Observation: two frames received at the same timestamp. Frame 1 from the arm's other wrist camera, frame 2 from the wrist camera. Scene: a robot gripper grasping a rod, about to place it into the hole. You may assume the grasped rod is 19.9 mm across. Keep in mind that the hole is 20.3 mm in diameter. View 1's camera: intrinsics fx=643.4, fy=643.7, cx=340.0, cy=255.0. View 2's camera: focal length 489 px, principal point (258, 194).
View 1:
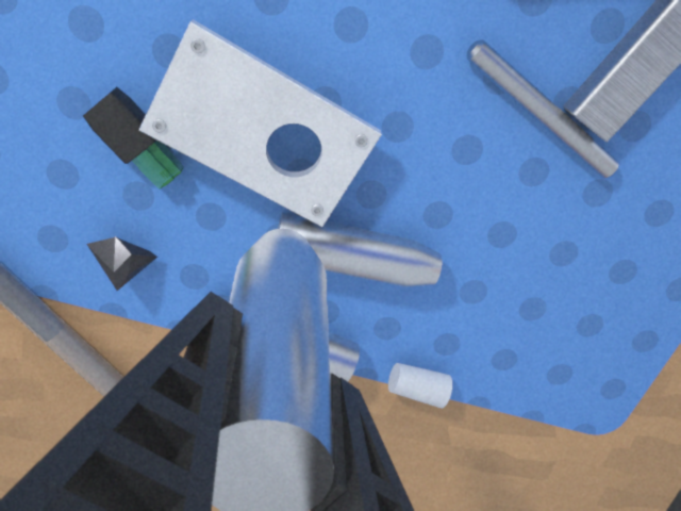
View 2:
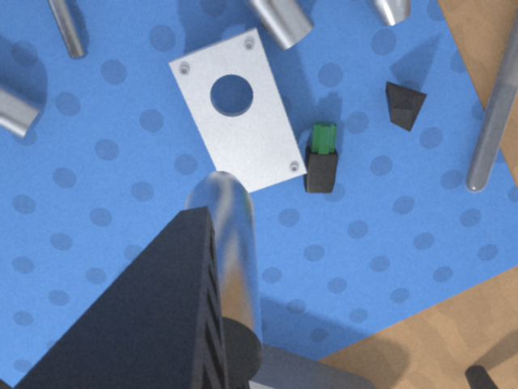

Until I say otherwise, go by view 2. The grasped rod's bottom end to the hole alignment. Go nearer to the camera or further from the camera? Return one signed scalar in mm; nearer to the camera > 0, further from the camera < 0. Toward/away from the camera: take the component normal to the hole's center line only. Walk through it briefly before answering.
View 2: tip at (220, 190), hole at (231, 96)
View 1: tip at (283, 254), hole at (294, 150)
Let g be the gap along the axis, d the offset away from view 2's camera, and s the offset to the right in view 2
s ≈ -2.3 mm
In view 2 it looks 28.7 mm out along the axis: 0.28 g + 0.96 d + 0.02 s = 28.7
In view 1 it looks 24.2 mm out along the axis: 0.32 g - 0.72 d + 0.61 s = 24.2
Solving: g = 89.0 mm, d = 4.0 mm
So: 4.0

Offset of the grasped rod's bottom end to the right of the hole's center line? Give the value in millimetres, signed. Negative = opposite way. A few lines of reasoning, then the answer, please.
Tip at (220, 190), hole at (231, 96)
Gap along the axis ≈ 89.1 mm
Pushed straight in, it lands at (226, 103)
Its miss has a component of 4.9 px to the left
Scale that way ≈ 2.14 px/mm
Offset = 4.9 / 2.14 = 2.3 mm
So: -2.3
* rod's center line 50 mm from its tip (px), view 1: (271, 393)
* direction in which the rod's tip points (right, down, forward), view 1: [-0.04, -0.46, 0.88]
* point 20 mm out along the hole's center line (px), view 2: (231, 109)
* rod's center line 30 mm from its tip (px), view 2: (217, 244)
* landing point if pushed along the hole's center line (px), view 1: (292, 138)
